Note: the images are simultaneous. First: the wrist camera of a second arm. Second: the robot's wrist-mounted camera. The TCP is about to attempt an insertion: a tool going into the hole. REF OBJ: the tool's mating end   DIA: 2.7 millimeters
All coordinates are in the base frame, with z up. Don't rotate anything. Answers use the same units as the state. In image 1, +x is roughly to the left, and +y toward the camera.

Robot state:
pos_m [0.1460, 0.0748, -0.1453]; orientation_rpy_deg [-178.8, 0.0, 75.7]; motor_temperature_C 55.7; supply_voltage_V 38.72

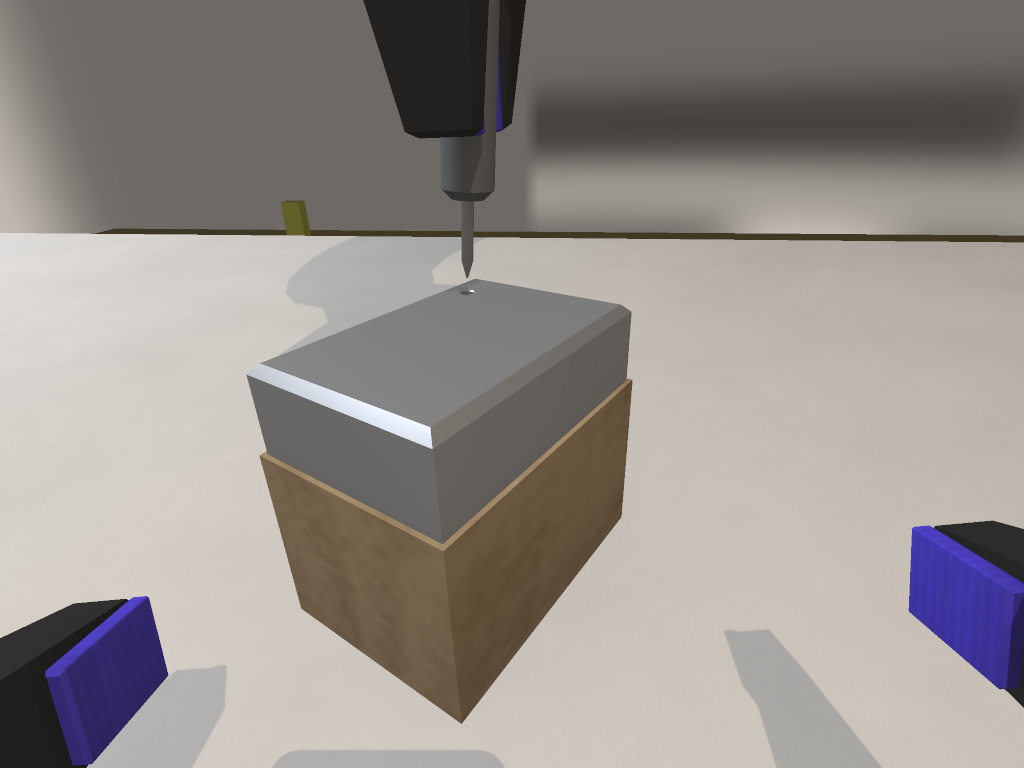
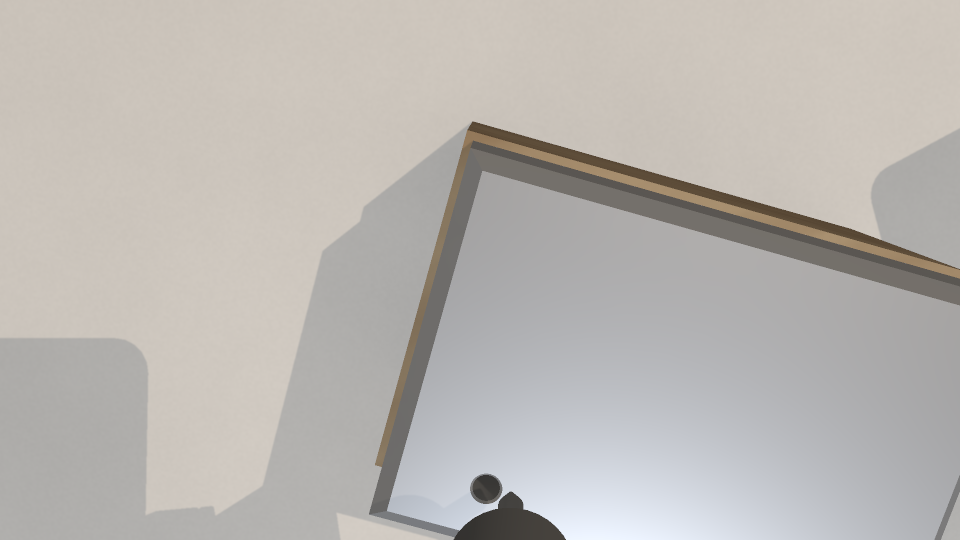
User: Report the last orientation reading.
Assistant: [-178.8, 0.0, 75.7]

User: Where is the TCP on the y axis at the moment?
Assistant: 0.0748 m

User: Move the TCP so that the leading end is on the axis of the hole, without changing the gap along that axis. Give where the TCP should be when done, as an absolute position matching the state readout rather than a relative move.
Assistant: [0.1464, 0.0718, -0.1453]
